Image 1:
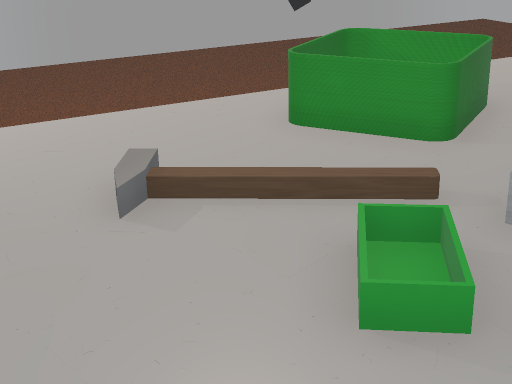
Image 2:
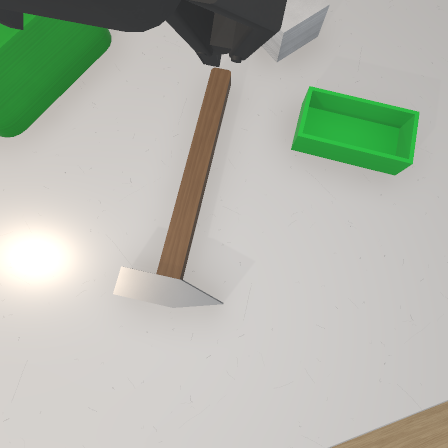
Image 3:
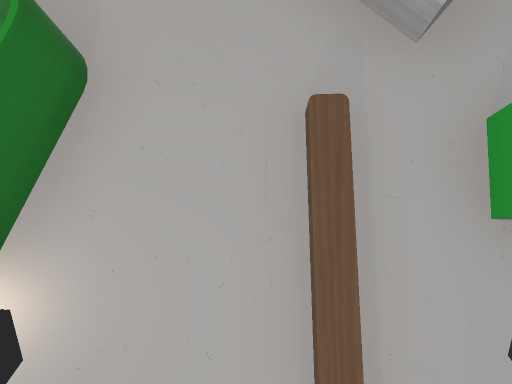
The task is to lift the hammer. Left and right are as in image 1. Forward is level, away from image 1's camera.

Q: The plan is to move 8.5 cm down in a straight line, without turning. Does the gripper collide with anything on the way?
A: No.
